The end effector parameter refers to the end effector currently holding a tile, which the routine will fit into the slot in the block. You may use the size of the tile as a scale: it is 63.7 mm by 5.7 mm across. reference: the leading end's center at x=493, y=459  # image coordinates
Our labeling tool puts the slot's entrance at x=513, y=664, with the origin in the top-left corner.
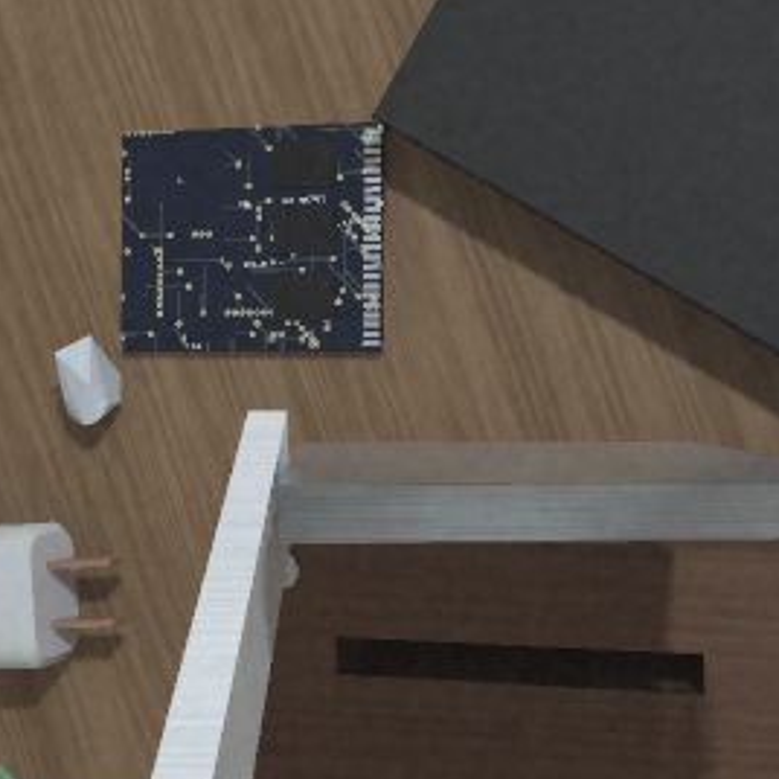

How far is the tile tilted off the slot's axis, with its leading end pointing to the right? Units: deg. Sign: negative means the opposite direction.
-19
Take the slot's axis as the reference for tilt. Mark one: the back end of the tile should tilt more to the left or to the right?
left
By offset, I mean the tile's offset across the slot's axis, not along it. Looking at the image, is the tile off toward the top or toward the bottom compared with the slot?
It's off toward the top of the image.
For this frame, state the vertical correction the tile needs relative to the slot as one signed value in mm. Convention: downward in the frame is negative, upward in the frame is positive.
-36.1 mm
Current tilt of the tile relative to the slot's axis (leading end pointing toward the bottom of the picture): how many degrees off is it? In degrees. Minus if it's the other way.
-1
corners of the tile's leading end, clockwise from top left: x=296, y=442, x=686, y=441, x=686, y=476, x=296, y=477
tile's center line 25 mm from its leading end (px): x=514, y=468
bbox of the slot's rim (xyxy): [335, 636, 703, 694]
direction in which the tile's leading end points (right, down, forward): [-0.07, -0.02, 1.00]
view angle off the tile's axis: 8 degrees
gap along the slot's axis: 15.5 mm
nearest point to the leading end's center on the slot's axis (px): x=494, y=681
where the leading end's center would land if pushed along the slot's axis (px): x=512, y=456
